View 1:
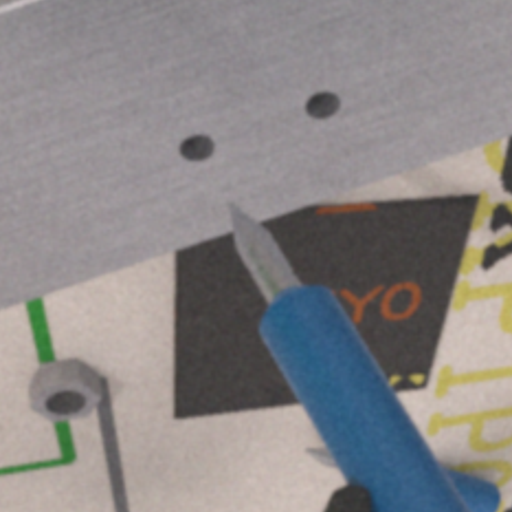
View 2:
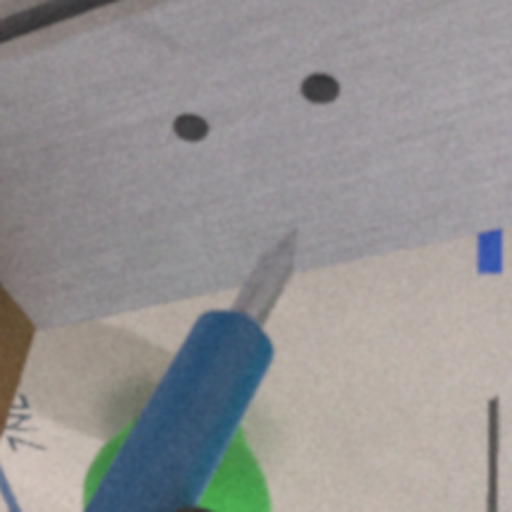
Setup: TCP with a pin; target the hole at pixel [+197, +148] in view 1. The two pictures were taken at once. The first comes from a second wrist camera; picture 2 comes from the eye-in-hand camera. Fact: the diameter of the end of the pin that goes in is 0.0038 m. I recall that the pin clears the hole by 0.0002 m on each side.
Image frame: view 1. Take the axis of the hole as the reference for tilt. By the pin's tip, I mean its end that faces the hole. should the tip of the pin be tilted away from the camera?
yes
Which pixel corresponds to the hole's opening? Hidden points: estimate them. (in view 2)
[320, 88]
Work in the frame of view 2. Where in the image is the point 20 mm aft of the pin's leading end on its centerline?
[218, 368]
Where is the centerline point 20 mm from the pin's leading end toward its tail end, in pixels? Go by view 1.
[313, 341]
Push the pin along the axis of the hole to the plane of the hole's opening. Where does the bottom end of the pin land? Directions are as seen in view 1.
[209, 108]
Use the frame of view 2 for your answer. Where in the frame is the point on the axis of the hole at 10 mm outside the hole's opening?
[310, 150]
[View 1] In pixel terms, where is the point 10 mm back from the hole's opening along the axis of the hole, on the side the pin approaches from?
[210, 208]
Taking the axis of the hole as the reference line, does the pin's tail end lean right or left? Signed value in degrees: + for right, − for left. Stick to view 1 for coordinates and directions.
+15
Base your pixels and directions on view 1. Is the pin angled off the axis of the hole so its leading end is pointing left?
Yes
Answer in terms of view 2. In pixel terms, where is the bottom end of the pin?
[295, 230]
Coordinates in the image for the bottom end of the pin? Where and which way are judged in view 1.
[230, 204]
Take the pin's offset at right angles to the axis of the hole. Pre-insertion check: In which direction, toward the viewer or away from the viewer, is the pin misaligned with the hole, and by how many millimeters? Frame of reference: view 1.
Toward the viewer, 5.8 mm
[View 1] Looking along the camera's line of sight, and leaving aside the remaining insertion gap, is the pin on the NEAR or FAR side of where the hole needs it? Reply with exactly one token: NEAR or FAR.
NEAR
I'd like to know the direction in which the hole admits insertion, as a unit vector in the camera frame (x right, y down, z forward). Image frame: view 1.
[-0.26, -0.76, 0.59]
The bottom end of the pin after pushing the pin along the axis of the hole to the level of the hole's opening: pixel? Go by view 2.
[310, 132]
